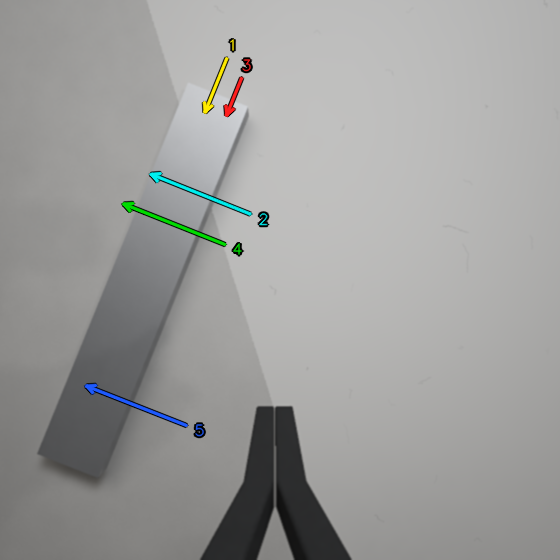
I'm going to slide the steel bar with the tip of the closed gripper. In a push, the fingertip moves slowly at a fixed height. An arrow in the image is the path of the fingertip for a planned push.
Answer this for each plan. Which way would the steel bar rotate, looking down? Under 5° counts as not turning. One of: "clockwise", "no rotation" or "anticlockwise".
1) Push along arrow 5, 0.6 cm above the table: clockwise
